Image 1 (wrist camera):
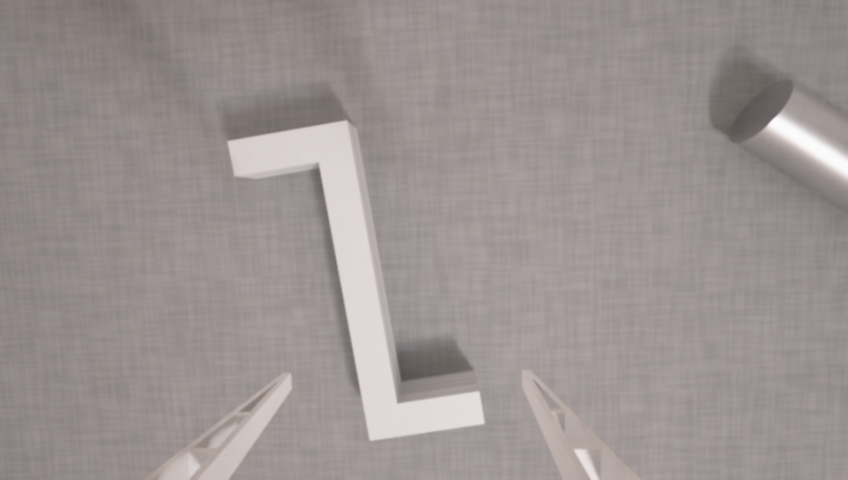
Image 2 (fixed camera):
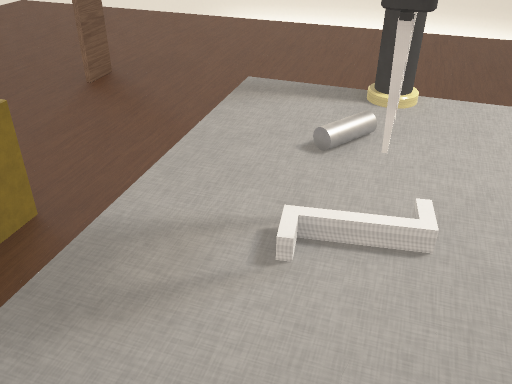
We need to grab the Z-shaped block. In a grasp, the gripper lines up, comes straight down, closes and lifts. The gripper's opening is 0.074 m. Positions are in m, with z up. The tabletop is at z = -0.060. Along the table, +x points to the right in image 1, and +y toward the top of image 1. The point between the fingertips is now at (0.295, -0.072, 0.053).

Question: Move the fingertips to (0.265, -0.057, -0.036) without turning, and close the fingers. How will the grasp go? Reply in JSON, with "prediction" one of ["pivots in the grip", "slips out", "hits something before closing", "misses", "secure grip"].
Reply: {"prediction": "secure grip"}

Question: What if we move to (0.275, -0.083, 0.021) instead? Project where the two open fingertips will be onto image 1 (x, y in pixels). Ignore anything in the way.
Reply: (264, 376) and (453, 374)

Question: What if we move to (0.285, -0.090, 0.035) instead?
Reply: (279, 408) and (484, 406)
